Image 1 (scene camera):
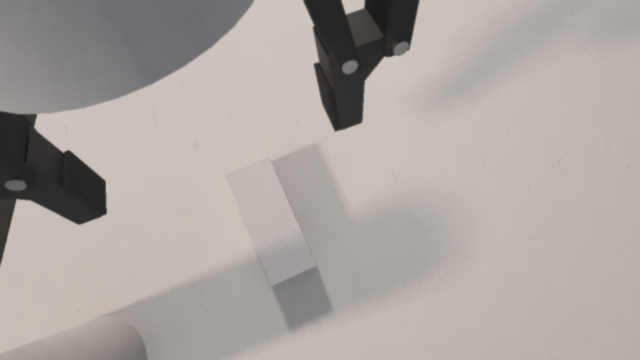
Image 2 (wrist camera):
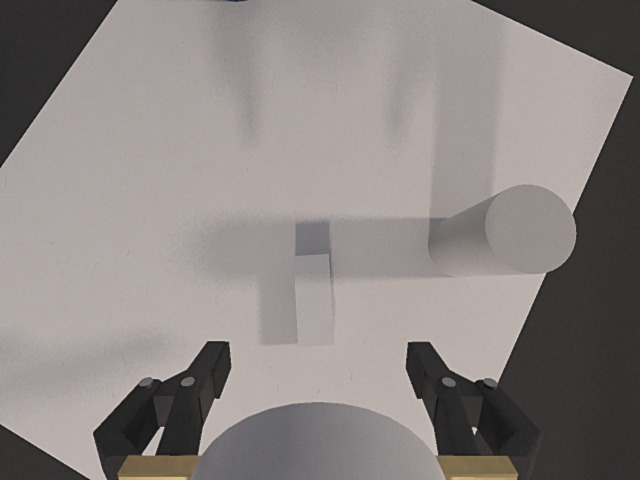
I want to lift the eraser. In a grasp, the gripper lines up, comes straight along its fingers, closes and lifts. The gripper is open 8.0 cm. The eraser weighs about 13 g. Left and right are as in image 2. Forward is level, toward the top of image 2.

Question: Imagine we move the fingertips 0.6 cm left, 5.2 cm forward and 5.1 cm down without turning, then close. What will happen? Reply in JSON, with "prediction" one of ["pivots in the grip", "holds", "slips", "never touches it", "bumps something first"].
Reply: {"prediction": "never touches it"}

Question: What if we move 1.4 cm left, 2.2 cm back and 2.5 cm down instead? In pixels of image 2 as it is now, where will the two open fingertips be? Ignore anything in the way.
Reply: (215, 388) and (368, 388)

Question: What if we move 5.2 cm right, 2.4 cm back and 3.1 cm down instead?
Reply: (341, 388) and (488, 388)

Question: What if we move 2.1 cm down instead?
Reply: (241, 345) and (395, 345)

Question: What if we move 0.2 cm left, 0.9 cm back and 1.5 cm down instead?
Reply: (233, 365) and (394, 366)
